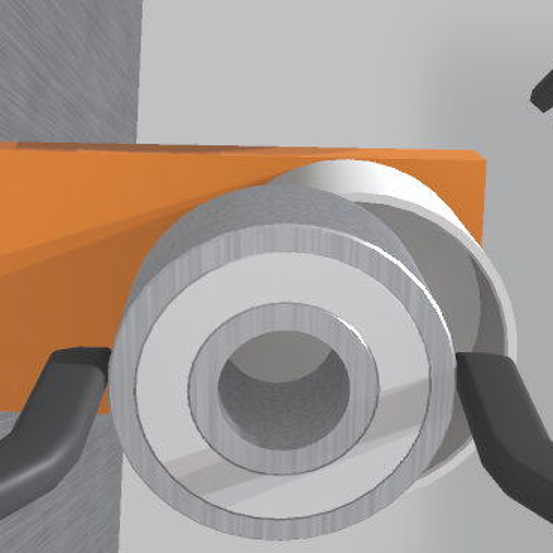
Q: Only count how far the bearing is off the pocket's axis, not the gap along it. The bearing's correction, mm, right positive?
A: 9.7 mm
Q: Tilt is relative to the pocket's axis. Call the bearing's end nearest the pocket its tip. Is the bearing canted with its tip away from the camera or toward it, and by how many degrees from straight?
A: Tip toward the camera, 5°
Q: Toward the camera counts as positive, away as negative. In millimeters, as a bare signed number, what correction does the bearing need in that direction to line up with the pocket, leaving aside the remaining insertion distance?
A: -4.4
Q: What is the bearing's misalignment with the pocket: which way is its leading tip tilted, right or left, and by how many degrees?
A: Left, 3 degrees
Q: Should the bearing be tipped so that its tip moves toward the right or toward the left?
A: Its tip should move toward the right.
